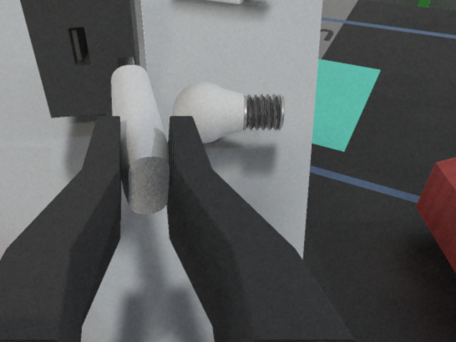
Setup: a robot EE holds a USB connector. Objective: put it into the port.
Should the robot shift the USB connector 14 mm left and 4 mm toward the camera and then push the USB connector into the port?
No. Tilt the USB connector's rear end 6° left and 4° away from the camera, pivoting on its leading end. Roll it 6° counterclockwise, as seen from its rear end. Then make that move, and guide it straight in.

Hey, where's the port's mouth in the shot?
(79, 47)

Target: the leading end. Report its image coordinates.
(125, 75)

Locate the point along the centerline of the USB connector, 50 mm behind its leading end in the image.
(148, 183)

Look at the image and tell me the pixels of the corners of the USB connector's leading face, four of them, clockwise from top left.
(117, 57), (132, 56), (132, 93), (118, 93)

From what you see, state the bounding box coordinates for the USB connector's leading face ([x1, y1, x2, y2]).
[117, 56, 132, 93]

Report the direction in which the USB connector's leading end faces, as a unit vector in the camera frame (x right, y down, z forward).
[-0.11, -0.64, 0.76]

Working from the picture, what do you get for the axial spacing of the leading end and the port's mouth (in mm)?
7 mm

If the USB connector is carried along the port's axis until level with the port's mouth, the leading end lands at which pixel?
(125, 63)

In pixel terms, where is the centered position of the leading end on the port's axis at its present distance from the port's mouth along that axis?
(77, 58)
